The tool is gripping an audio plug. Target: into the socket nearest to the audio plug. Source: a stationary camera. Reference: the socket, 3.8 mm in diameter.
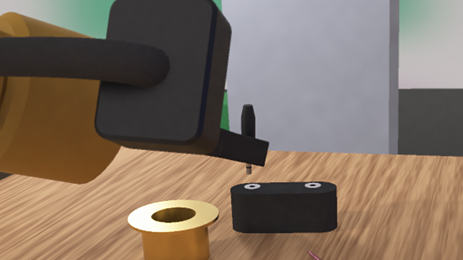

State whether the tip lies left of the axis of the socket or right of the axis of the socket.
left
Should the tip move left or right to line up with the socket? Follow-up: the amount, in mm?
2 mm right
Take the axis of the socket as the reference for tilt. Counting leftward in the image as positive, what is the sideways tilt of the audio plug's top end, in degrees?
-2°
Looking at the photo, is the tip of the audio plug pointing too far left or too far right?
It's pointing too far left.
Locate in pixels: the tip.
[248, 174]
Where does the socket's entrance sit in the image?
[252, 186]
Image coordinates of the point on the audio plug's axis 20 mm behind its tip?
[248, 142]
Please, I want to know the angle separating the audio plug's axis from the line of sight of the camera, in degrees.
71
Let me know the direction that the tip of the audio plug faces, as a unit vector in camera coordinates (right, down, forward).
[0.04, 0.94, 0.33]
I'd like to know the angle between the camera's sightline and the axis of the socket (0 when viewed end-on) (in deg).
72
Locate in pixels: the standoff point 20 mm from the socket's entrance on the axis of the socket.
[250, 155]
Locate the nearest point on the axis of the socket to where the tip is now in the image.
[251, 173]
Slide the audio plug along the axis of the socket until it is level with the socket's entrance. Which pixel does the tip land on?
[249, 187]
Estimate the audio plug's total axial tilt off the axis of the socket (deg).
3
